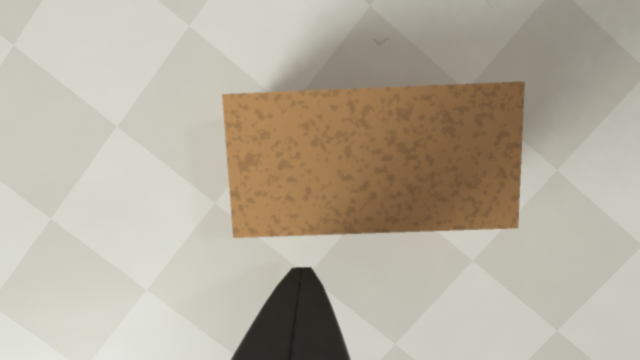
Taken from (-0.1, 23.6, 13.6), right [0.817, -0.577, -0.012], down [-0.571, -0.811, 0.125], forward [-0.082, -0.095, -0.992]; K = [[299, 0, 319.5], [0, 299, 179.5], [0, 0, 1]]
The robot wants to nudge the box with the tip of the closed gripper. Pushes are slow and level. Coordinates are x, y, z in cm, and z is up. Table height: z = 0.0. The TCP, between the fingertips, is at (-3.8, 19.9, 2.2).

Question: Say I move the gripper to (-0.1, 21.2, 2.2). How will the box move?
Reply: It slides along with almost no turn.
